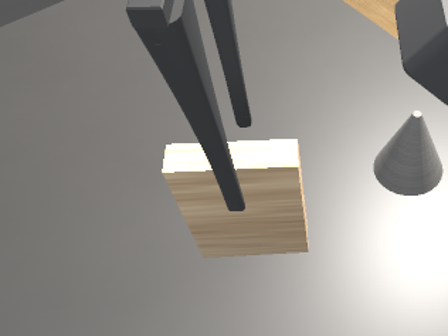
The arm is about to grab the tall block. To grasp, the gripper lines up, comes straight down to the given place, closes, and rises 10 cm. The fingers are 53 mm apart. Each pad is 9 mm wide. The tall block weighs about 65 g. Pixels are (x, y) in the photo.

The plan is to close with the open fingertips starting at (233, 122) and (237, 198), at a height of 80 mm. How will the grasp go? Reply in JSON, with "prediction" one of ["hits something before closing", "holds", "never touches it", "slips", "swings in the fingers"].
{"prediction": "holds"}
